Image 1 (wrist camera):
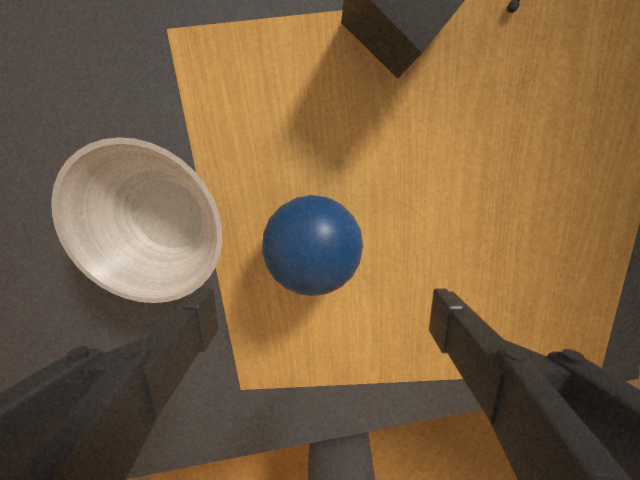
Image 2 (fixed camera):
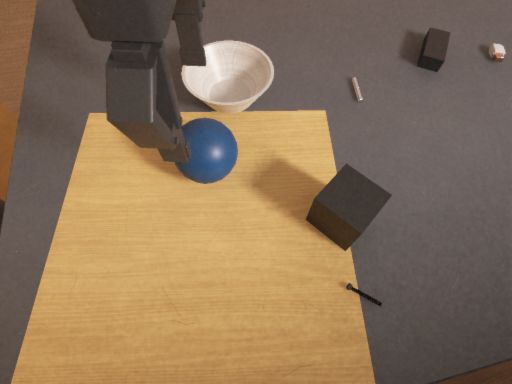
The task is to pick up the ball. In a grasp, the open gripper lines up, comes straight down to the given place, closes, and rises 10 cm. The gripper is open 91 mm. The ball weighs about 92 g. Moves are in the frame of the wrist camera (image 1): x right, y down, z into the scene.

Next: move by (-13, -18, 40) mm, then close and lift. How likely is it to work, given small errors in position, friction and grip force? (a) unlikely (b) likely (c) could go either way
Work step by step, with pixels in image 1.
Open fingertips: (219, 259) and (378, 259)
Their height above the table: 62 mm
Way in: clear.
The fingers overlap it by 5 mm from their tips.
They meet a corner or a slope.
That's too steep for friction to hold.
Answer: a

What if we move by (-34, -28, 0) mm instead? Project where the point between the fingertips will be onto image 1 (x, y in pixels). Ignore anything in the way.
(243, 242)

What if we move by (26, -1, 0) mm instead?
(384, 308)
